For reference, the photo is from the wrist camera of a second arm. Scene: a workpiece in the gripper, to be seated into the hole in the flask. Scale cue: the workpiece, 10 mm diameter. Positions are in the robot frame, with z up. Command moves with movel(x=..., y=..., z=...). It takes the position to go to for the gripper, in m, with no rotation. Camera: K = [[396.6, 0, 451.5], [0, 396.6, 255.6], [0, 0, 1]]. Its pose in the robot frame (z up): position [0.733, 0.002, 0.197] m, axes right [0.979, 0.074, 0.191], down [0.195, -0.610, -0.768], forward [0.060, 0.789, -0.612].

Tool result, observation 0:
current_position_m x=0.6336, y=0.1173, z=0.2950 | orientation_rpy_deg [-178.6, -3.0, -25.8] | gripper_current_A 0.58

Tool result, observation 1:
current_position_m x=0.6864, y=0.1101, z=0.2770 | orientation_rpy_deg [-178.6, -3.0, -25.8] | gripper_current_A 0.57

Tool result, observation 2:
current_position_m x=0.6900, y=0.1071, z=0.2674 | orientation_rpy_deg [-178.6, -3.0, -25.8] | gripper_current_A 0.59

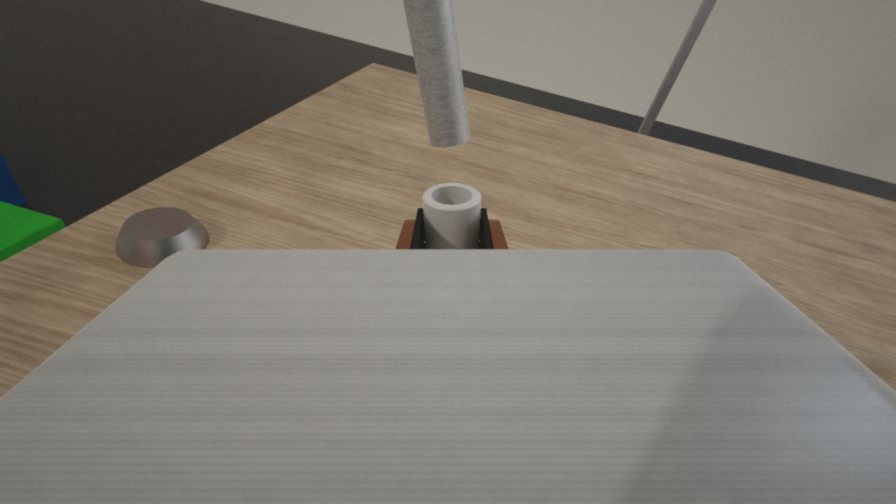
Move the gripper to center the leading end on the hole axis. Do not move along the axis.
movel(x=0.6904, y=0.1069, z=0.2675)
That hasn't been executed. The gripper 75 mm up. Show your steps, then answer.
Now at x=0.6900, y=0.1071, z=0.2674
Move by x=0.0000, y=0.0000, z=0.0750
x: 0.6900 + 0.0000 = 0.6900
y: 0.1071 + 0.0000 = 0.1071
z: 0.2674 + 0.0750 = 0.3424
So: movel(x=0.6900, y=0.1071, z=0.3424)
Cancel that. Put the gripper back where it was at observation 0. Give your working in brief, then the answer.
Now at x=0.6900, y=0.1071, z=0.2674
Move by x=-0.0564, y=0.0102, z=0.0276
x: 0.6900 - 0.0564 = 0.6336
y: 0.1071 + 0.0102 = 0.1173
z: 0.2674 + 0.0276 = 0.2950
So: movel(x=0.6336, y=0.1173, z=0.2950)
